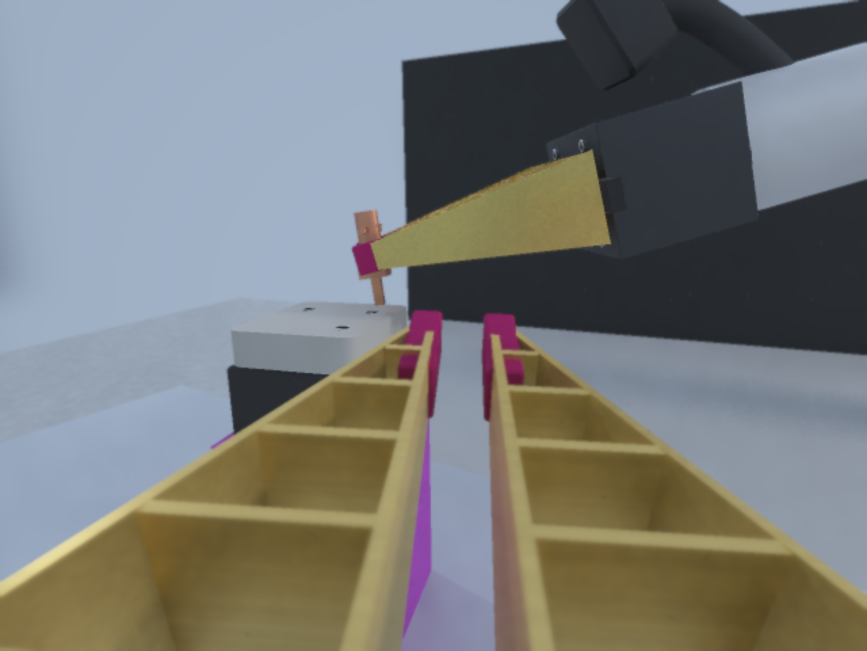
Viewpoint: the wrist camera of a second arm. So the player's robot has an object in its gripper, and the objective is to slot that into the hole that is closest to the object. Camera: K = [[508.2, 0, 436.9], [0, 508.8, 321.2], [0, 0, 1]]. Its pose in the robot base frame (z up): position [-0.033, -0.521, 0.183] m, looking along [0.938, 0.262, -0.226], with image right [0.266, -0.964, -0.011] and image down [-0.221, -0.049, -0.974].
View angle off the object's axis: 82°
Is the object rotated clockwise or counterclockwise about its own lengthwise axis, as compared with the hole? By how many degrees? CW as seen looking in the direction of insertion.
Hard to tell from this view: probably between 40° clockwise and 27° counterclockwise. I'd look again from closer, or from another side.
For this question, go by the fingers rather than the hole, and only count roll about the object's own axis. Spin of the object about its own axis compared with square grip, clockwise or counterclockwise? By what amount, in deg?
Can't tell exactly from this view: somewhere between 70° clockwise and 4° clockwise. I'd look again from closer, or from another side.
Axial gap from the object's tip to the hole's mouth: 3.0 mm
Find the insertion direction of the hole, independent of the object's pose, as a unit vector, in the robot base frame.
[0.00, 0.00, -1.00]
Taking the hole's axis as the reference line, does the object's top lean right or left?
Left
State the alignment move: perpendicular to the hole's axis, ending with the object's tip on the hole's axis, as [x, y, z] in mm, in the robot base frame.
[-0.8, 3.4, 0.0]
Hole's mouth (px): (372, 311)
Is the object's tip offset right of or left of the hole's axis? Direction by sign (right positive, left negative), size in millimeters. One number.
3.5
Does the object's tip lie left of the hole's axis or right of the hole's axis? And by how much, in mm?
Right, 3.5 mm
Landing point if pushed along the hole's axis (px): (380, 311)
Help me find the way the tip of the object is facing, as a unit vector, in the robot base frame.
[0.00, -0.13, -0.99]
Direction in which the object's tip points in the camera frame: [0.14, 0.97, 0.19]
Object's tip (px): (380, 304)
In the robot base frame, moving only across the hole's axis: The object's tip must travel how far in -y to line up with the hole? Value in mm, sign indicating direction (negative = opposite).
-3.4
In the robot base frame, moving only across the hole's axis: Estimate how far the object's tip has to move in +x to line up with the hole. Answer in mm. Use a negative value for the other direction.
-0.8
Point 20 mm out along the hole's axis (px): (370, 264)
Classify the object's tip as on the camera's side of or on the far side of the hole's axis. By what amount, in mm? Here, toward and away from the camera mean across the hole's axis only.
Can't tell exactly from this view: probably between 9.0 mm to the camera's side and 3.0 mm to the far side. A closer look or another angle would help.
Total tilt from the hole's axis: 8°
